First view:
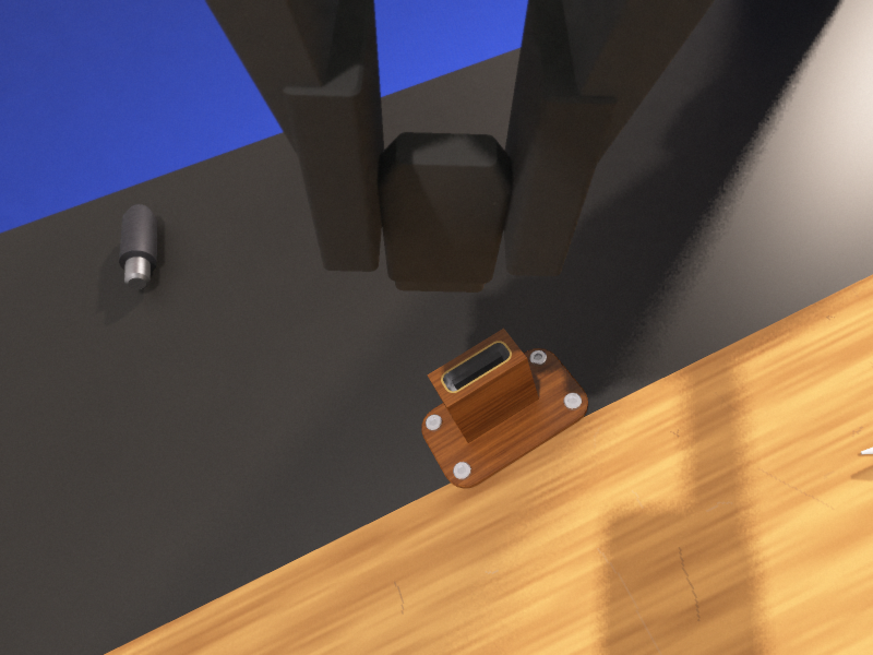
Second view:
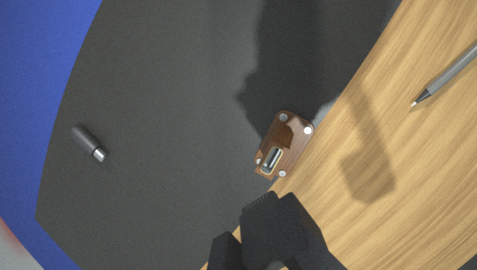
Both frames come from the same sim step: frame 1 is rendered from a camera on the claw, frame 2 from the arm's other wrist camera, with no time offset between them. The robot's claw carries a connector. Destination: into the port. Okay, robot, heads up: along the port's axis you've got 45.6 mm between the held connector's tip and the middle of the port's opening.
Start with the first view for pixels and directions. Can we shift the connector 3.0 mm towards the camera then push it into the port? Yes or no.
No. That move goes the wrong way. Swing the connector's tail end 12° left and 16° away from the camera, pivoting on its tip. Roll it 30° counterclockwise, as seen from its tail end. Shift the connector 3.0 mm away from the camera. Then push it straight in.
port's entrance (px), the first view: (476, 366)
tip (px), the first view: (439, 279)
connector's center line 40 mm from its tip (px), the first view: (445, 169)
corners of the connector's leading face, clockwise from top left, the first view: (395, 266), (484, 268), (484, 293), (394, 291)
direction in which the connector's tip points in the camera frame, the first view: [-0.03, 0.39, 0.92]
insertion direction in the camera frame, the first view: [0.26, 0.54, 0.80]
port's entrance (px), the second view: (271, 161)
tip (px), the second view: (259, 203)
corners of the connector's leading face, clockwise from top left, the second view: (240, 209), (272, 188), (279, 196), (247, 216)
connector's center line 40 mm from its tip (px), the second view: (270, 258)
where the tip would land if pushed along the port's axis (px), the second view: (275, 163)
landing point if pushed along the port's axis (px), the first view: (480, 374)
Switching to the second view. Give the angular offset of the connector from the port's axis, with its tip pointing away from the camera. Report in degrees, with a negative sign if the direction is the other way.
7
